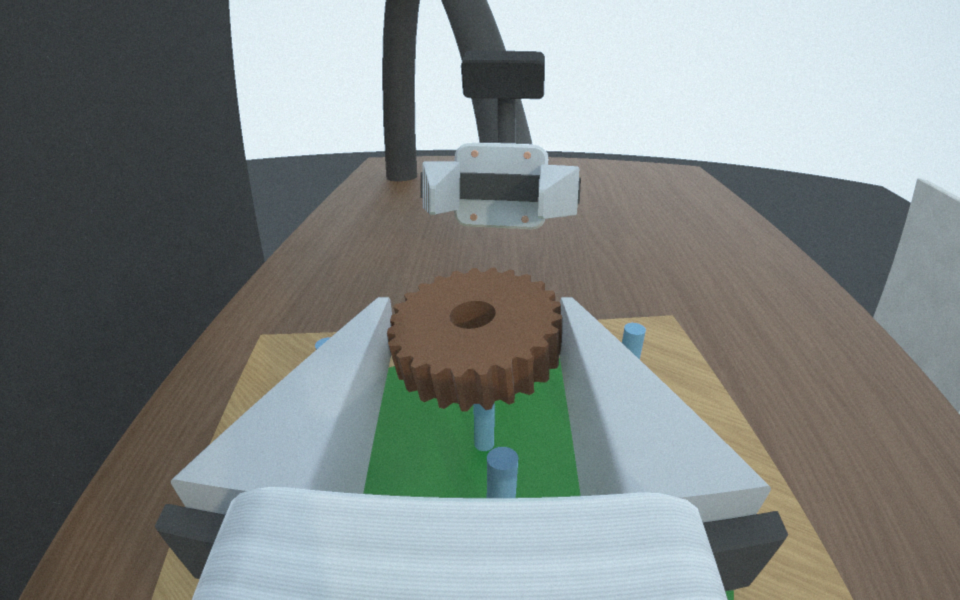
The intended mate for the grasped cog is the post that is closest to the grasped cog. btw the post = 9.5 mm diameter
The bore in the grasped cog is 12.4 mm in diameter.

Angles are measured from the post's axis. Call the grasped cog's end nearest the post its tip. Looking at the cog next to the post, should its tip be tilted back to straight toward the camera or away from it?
Its tip should be tilted back toward the camera.

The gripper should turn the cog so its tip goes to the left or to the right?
So the tip goes to the left.

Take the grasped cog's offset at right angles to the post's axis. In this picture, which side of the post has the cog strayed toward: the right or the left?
It has strayed toward the left.

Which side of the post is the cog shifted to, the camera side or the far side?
The far side, 12 mm.

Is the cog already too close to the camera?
No

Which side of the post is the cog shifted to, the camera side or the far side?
The far side, 12 mm.
